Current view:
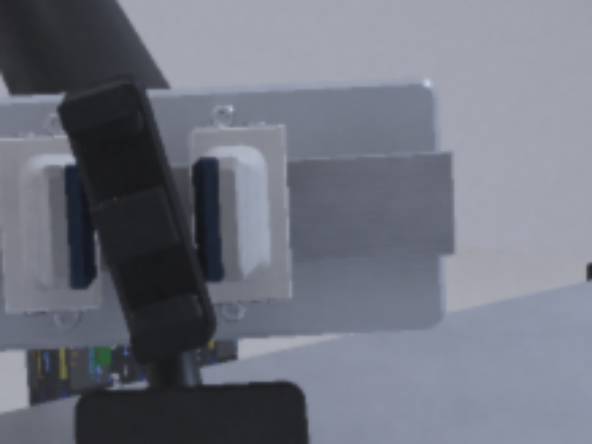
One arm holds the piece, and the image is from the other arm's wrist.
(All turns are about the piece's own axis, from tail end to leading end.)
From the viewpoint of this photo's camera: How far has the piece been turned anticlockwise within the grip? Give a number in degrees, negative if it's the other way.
14
